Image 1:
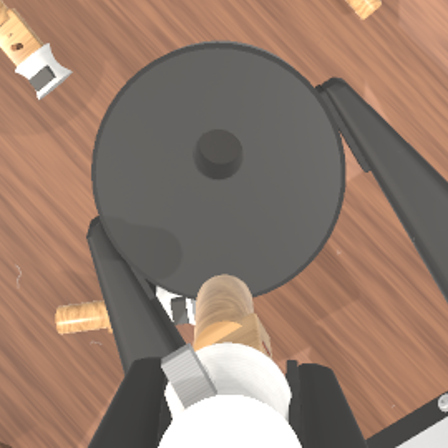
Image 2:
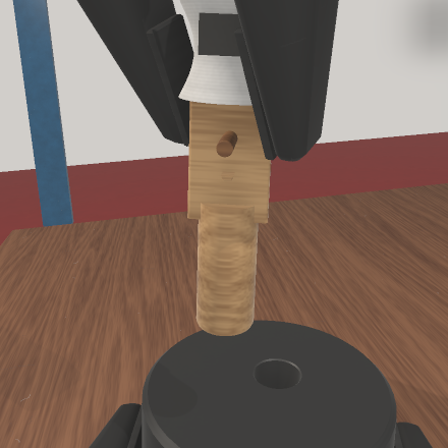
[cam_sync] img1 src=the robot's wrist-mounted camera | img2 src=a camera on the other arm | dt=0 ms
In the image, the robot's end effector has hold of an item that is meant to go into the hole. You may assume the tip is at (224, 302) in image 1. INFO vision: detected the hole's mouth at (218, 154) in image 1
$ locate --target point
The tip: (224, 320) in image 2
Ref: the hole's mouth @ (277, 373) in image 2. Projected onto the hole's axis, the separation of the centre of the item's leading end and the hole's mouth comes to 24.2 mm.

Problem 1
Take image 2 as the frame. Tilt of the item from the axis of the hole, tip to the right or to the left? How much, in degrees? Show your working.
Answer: Tip at (224, 320)
50 mm back along its center line: (234, 45)
If it were straight, that would be at (230, 45)
The difference has a component of 4.7 px to the right
At about 5.99 px/mm, that's 4.7 / 5.99 = 0.8 mm
Its rear end leans asin(0.8 / 50) = 1° that way, so its tip points to the left
=> Left, 1°
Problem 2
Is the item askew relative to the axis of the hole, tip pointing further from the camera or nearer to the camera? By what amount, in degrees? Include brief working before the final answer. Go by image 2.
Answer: If it were straight, the item would be seen about 61° from end-on
It's seen about 59° from end-on
Its rear end leans 61 - 59 = 2° nearer to the camera, so its tip points further from the camera
=> Further, 2°
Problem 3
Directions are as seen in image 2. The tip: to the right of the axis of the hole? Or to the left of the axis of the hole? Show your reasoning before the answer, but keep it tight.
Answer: Tip at (224, 320), hole at (277, 373)
Gap along the axis ≈ 24.2 mm
Pushed straight in, it lands at (222, 436)
Its miss has a component of 52.1 px to the left
Scale that way ≈ 4.71 px/mm
Offset = 52.1 / 4.71 = 11.1 mm
=> Left
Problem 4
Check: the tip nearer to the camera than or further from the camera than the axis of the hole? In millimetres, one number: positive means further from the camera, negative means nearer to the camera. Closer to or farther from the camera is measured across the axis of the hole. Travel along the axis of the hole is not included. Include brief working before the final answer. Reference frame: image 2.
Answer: Tip at (224, 320), hole at (277, 373)
Gap along the axis ≈ 24.2 mm
Pushed straight in, it lands at (222, 436)
Its miss has a component of 65.4 px nearer to the camera
Scale that way ≈ 3.15 px/mm
Offset = 65.4 / 3.15 = 20.8 mm
=> -20.8
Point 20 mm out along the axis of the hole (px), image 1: (215, 171)
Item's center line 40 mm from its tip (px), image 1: (227, 405)
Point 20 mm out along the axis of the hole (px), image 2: (280, 292)
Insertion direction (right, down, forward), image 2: [-0.02, 0.99, 0.17]
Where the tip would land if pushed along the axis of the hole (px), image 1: (226, 265)
